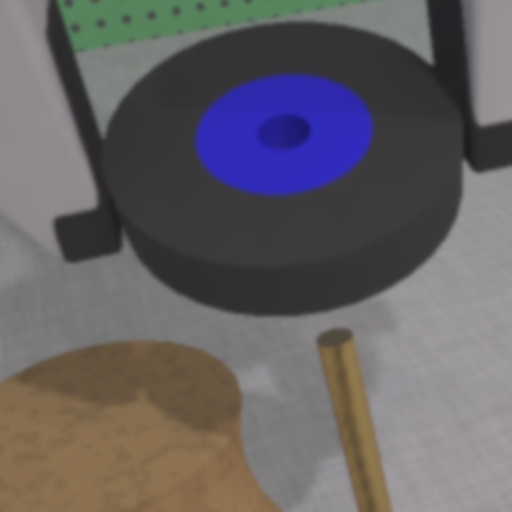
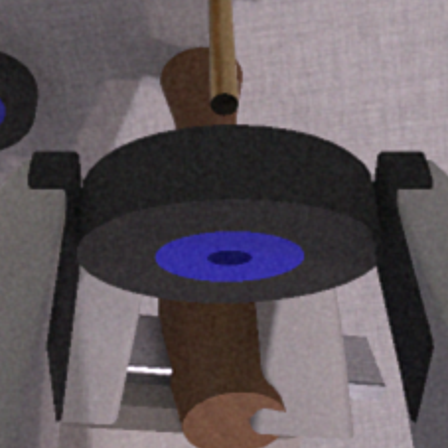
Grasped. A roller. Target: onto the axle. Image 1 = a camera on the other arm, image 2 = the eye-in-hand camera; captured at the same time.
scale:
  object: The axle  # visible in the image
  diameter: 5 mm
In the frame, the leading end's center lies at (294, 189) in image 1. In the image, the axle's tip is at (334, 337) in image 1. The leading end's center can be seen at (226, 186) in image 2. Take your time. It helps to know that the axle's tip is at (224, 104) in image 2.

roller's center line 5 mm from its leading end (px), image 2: (228, 222)

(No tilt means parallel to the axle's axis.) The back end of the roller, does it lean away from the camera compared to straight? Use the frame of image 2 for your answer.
Yes
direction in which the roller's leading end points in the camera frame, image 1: [0.00, 0.59, 0.81]
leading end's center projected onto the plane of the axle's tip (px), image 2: (222, 89)
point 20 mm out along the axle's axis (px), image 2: (228, 201)
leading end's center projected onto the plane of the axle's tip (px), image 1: (327, 326)
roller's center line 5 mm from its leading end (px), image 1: (289, 160)
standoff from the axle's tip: 0.0203 m

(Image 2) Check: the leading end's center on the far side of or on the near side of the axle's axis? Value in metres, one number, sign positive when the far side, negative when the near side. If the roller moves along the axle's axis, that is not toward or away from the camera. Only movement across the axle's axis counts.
-0.0034

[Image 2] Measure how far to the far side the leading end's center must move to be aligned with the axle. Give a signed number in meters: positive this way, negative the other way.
+0.0034

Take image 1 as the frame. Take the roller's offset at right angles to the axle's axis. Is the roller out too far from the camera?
Yes

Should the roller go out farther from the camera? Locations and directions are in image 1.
No
